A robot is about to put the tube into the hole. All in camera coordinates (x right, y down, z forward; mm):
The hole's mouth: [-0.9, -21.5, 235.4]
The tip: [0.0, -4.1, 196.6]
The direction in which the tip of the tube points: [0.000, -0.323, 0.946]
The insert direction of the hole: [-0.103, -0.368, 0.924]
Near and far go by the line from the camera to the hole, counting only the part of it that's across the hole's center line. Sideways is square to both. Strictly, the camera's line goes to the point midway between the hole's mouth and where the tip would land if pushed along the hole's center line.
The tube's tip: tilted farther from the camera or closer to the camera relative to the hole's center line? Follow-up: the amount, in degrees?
farther, 5°

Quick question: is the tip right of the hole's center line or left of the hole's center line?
left

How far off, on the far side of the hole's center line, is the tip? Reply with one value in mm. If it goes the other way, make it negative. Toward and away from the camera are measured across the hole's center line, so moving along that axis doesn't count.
0.7

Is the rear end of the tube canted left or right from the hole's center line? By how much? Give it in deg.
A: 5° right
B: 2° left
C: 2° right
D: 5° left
D
